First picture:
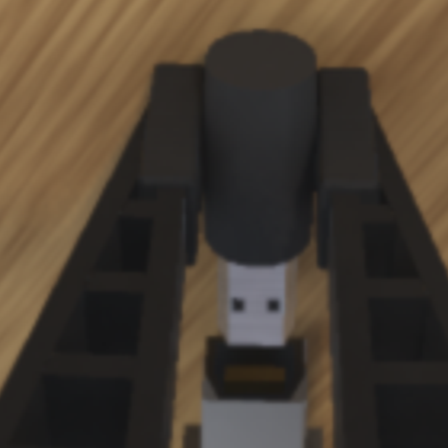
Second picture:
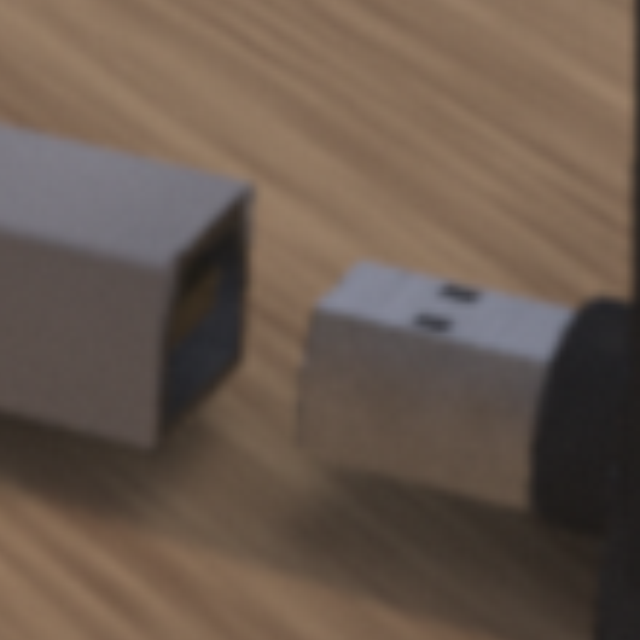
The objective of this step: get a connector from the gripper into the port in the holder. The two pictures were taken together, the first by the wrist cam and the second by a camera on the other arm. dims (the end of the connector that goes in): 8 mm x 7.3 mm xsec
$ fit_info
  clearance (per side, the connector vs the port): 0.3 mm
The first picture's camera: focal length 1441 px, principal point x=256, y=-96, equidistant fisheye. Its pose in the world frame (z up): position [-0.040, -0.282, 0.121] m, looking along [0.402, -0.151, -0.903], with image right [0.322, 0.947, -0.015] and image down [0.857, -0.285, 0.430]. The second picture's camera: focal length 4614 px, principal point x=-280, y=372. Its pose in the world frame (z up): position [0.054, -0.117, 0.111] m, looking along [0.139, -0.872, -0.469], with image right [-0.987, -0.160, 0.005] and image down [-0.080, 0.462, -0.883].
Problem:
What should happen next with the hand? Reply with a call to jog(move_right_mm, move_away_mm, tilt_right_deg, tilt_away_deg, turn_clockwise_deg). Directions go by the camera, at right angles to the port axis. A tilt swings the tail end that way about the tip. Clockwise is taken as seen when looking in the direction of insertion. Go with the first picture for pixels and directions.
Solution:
jog(0.0, -0.2, 0, 0, 0)
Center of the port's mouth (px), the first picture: x=254, y=368
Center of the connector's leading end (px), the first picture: x=256, y=322
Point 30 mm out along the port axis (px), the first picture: x=259, y=141
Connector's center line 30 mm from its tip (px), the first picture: x=260, y=83
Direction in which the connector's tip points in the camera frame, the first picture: [-0.01, 0.90, 0.43]
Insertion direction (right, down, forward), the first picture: [-0.02, 0.90, 0.43]
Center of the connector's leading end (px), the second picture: x=329, y=349
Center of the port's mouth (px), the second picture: x=205, y=315
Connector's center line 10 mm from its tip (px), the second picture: x=526, y=397
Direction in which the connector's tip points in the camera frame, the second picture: [-0.88, -0.23, 0.43]
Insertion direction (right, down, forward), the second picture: [-0.88, -0.23, 0.43]
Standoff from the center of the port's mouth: 6.5 mm
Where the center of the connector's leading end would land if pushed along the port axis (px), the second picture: x=204, y=319
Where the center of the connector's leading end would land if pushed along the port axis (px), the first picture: x=255, y=367
